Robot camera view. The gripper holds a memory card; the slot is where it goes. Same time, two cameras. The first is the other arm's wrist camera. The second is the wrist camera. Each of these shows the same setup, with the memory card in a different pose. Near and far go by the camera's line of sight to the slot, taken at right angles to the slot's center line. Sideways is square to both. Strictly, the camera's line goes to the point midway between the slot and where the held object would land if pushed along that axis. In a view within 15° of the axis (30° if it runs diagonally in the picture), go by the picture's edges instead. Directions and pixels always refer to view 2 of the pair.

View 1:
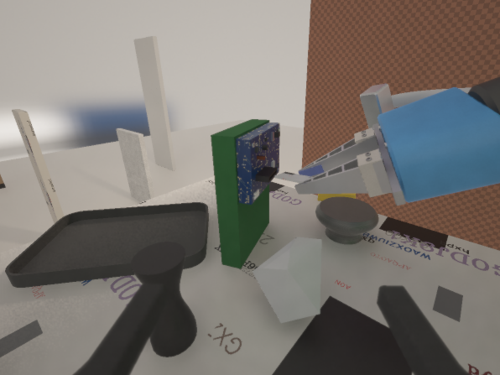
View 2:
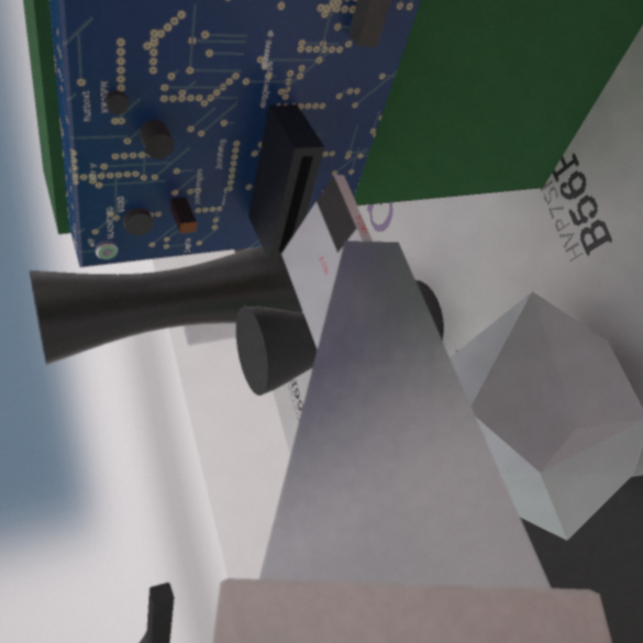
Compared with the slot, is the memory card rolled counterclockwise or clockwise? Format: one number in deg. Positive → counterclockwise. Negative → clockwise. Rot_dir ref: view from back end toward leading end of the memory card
-8

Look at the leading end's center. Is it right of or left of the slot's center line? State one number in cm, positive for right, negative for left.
0.17

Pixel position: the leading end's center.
[310, 216]

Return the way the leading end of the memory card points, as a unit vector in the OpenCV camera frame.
[-0.33, -0.87, 0.37]

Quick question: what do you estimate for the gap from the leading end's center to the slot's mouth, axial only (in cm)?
0.62

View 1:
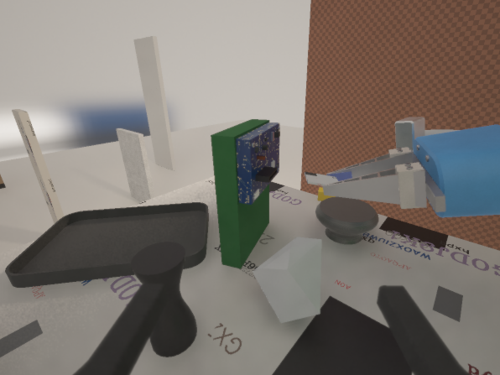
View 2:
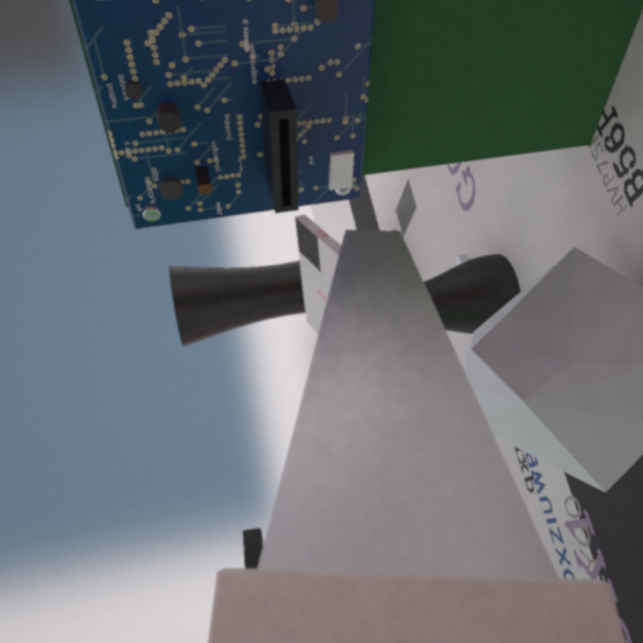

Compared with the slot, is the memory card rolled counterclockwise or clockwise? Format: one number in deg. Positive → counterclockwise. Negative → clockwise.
0

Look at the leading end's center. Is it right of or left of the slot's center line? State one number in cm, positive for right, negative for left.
-0.29

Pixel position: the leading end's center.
[305, 270]

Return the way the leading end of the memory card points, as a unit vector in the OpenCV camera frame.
[-0.38, -0.46, 0.80]

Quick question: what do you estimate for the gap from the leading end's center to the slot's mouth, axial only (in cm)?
3.32
